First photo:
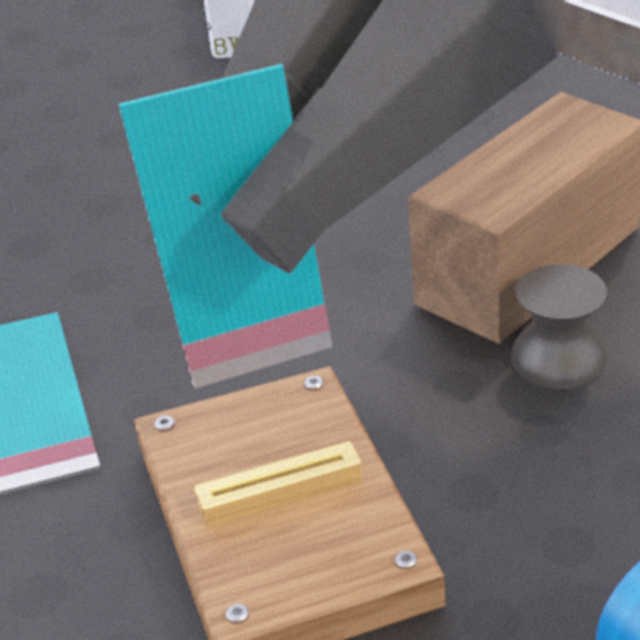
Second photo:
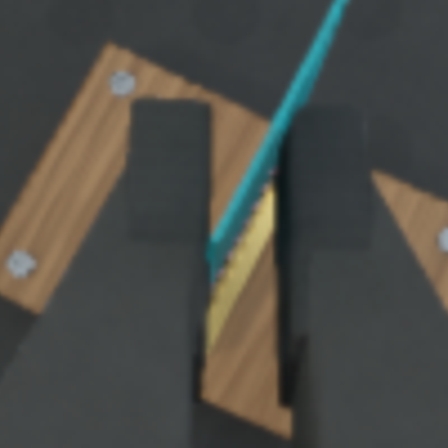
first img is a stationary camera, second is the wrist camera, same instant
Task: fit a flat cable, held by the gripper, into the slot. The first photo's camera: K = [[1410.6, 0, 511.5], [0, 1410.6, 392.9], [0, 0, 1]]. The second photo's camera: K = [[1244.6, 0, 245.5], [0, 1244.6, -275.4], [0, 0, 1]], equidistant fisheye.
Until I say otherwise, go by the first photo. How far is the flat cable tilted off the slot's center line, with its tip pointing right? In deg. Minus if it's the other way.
3
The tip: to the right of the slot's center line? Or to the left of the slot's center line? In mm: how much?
right, 0.2 mm
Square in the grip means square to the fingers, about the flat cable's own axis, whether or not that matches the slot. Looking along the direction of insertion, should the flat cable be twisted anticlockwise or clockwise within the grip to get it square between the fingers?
anticlockwise
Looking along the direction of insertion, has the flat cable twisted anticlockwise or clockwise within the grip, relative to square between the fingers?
clockwise
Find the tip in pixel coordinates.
[263, 365]
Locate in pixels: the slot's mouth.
[278, 474]
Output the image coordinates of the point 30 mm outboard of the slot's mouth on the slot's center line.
[261, 356]
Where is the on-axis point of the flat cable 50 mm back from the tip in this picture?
[211, 130]
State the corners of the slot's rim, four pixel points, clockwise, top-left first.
[211, 491], [341, 453], [344, 458], [213, 496]
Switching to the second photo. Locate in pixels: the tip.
[240, 229]
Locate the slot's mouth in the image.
[233, 252]
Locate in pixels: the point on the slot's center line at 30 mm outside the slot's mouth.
[242, 226]
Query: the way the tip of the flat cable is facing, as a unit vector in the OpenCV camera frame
[-0.07, 0.55, 0.83]
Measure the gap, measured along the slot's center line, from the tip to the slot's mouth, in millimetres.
27.8 mm
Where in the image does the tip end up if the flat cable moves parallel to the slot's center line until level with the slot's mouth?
[232, 253]
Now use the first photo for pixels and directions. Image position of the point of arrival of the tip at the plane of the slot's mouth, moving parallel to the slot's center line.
[279, 474]
